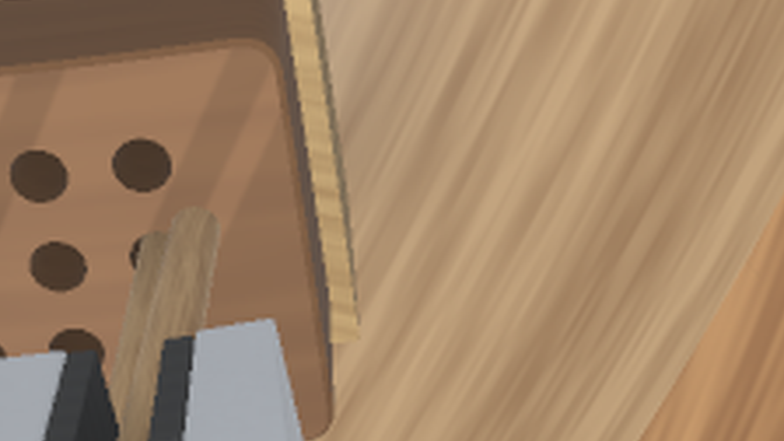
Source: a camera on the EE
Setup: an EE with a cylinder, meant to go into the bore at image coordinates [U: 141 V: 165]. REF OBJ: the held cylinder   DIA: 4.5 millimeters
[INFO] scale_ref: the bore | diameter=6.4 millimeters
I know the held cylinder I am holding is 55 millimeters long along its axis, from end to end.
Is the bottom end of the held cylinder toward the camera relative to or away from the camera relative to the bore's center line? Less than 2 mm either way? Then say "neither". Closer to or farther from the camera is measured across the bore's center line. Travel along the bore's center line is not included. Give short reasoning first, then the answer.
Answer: Tip at (195, 228), bore at (141, 165)
Gap along the axis ≈ 22.0 mm
Pushed straight in, it lands at (208, 136)
Its miss has a component of 40.1 px toward the camera
Scale that way ≈ 8.5 px/mm
Offset = 40.1 / 8.5 = 4.7 mm
Answer: Toward

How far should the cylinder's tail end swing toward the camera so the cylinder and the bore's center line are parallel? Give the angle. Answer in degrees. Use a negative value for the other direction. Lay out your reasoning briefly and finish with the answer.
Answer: Tip at (195, 228)
10 mm back along its center line: (185, 280)
If it were straight, that would be at (188, 279)
The difference has a component of 1.3 px away from the camera
At about 10.05 px/mm, that's 1.3 / 10.05 = 0.1 mm
Its tail end leans asin(0.1 / 10) = 1° that way, so its tip points toward the camera
Answer: 1

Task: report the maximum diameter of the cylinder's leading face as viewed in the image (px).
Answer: 49 px

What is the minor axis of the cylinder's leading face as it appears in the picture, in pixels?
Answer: 43 px

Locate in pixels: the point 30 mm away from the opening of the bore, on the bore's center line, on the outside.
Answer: (108, 300)

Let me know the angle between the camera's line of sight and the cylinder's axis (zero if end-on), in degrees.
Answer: 27°

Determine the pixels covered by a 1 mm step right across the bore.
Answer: 9.4

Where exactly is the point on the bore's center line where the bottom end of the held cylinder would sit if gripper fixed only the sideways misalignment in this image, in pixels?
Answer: (118, 259)
